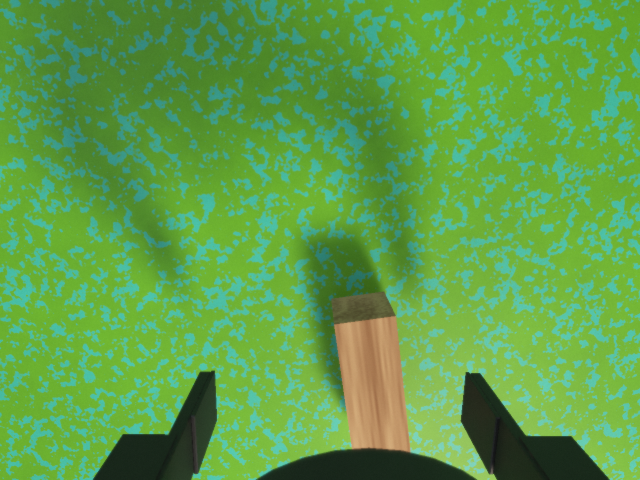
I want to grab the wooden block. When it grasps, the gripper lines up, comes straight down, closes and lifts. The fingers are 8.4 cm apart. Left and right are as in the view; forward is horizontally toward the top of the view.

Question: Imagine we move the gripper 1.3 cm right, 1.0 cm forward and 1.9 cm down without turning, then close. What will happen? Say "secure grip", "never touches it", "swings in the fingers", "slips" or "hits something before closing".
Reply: secure grip

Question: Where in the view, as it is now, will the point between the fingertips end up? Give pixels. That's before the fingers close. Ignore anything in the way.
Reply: [371, 343]

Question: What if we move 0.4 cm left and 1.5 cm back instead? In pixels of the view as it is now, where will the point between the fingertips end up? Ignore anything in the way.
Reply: [328, 433]

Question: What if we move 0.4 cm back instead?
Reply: [340, 405]

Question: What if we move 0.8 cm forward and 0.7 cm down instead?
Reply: [339, 365]

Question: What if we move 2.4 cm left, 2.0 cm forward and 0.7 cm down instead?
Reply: [271, 334]
